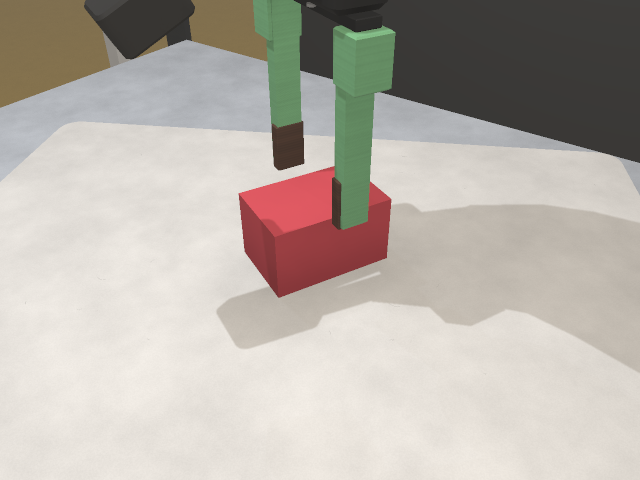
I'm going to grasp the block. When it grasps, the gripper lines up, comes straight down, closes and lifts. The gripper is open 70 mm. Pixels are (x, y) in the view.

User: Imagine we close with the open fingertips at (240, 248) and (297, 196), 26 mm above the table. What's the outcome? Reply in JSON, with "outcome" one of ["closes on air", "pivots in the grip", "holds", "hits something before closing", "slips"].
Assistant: {"outcome": "slips"}
